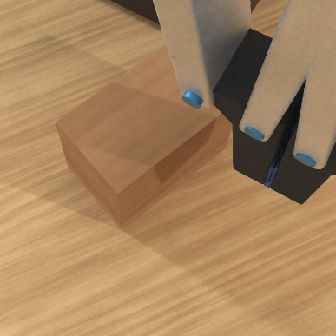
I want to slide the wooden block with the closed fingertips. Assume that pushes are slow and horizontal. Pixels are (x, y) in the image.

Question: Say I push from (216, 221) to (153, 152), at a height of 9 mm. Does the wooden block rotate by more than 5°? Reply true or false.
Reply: false
